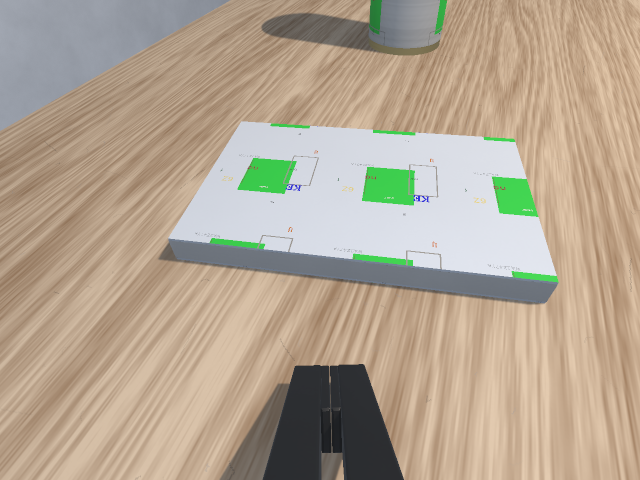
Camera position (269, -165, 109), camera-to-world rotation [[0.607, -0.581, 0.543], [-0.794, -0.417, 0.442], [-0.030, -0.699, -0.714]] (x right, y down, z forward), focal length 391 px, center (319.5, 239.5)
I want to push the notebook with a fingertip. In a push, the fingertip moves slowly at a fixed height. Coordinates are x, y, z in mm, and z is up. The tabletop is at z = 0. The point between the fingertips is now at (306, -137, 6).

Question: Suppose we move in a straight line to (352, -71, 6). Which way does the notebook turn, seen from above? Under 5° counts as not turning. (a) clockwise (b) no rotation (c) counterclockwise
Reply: a

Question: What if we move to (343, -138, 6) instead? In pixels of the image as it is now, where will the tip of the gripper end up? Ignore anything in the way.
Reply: (402, 294)

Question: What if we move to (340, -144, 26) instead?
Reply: (425, 265)

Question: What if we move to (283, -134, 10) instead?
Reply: (264, 443)
